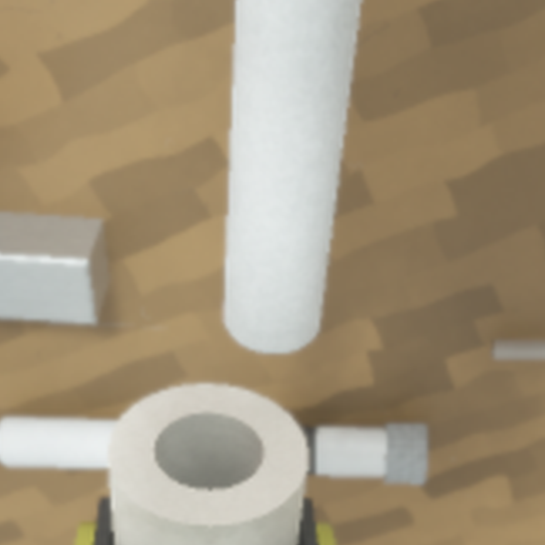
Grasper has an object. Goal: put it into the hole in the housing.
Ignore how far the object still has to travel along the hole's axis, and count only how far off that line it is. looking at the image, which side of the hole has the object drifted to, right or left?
right
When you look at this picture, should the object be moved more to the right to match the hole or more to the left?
left
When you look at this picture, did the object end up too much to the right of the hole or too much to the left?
right
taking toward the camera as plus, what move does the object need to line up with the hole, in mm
+11.6 mm
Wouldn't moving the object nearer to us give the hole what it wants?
Yes
